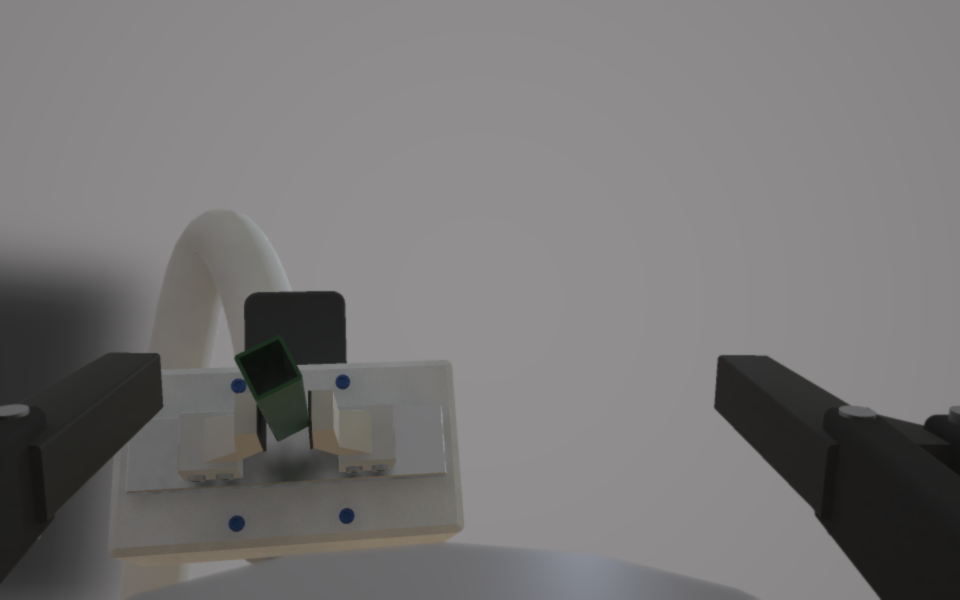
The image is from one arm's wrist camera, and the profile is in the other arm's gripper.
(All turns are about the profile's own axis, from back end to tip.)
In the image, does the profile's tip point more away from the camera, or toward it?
toward
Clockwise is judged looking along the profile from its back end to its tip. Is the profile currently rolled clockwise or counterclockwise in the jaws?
clockwise
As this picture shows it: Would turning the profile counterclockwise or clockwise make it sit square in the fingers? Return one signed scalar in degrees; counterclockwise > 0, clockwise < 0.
-25
